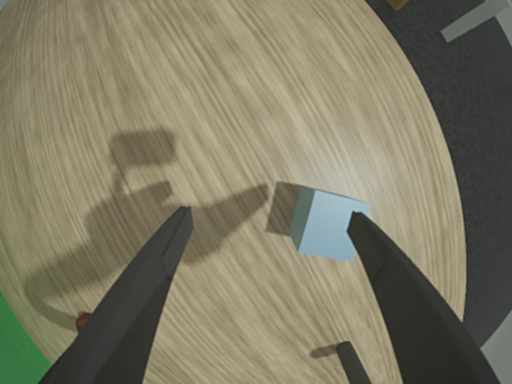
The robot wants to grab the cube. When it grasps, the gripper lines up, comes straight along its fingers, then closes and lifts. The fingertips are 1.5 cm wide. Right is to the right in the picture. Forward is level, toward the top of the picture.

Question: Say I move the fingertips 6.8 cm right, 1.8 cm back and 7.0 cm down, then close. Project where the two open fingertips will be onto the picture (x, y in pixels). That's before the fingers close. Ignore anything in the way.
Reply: (292, 219) and (378, 219)

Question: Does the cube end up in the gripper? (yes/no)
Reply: yes

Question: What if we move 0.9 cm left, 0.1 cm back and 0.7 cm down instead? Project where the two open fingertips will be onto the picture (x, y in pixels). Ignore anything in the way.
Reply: (182, 216) and (330, 221)

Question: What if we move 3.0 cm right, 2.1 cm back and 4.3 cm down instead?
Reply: (249, 231) and (358, 232)

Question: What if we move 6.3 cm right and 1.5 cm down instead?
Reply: (301, 211) and (412, 212)

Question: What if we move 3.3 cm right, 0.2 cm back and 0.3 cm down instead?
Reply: (251, 219) and (390, 220)
